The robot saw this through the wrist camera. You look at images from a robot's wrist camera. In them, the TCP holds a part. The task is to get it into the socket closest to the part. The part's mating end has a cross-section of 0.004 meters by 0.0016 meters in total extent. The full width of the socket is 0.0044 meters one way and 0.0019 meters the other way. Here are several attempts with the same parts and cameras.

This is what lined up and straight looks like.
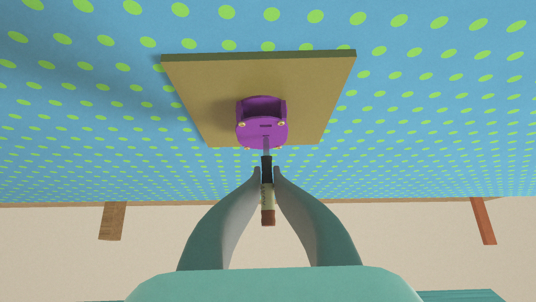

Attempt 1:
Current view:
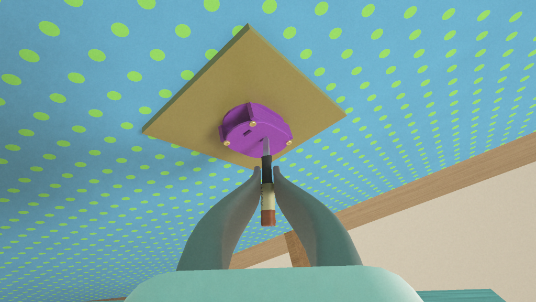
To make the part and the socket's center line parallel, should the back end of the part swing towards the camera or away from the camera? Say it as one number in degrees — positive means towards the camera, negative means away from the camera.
8
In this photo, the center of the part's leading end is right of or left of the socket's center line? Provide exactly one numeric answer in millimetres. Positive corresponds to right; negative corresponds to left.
3.5
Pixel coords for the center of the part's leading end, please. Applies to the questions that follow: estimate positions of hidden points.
[265, 136]
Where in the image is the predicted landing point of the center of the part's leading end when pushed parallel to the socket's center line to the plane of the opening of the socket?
[265, 136]
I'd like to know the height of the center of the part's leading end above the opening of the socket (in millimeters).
0.4 mm

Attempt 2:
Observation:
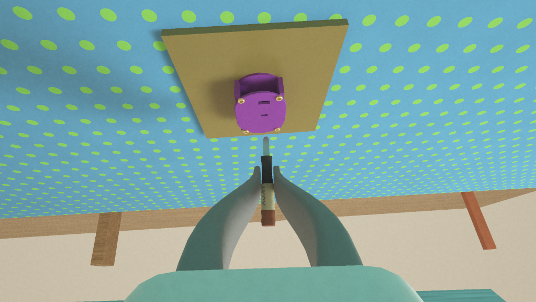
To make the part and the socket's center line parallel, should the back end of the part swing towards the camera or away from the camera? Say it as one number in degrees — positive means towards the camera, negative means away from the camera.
4
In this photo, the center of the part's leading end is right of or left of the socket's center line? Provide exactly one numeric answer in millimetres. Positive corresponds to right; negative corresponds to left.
-0.3
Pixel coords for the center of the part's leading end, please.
[265, 136]
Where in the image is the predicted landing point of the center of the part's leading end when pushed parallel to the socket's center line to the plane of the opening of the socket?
[264, 117]
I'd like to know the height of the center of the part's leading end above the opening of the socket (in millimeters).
15.4 mm
